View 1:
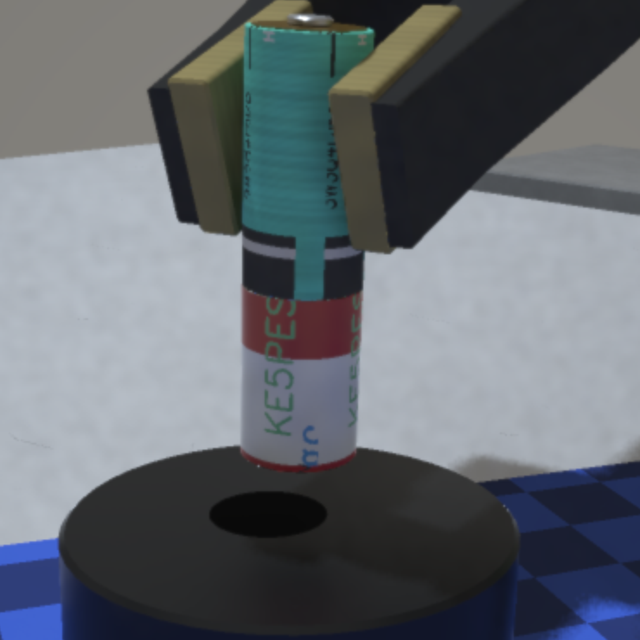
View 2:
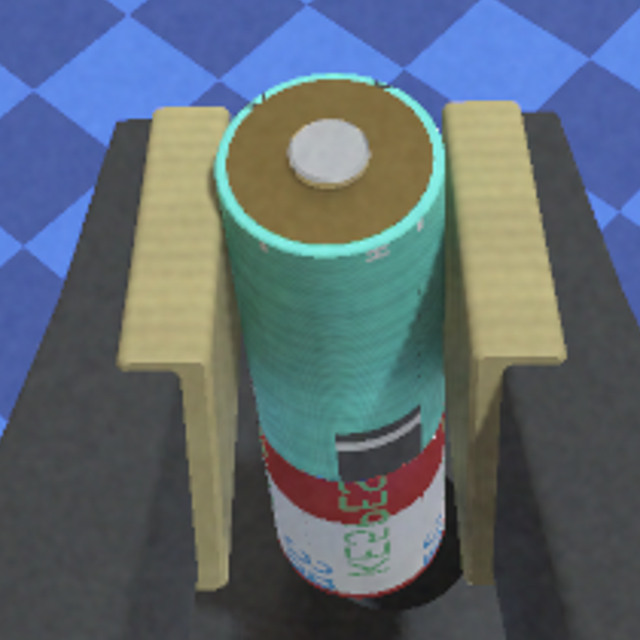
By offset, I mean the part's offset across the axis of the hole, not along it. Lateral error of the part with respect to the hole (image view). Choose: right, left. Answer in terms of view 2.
Left

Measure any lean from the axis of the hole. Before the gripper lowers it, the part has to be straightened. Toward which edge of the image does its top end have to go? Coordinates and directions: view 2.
Right

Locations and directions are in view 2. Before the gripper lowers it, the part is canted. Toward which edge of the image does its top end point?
Left

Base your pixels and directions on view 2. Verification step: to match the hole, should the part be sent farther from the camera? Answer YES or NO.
YES
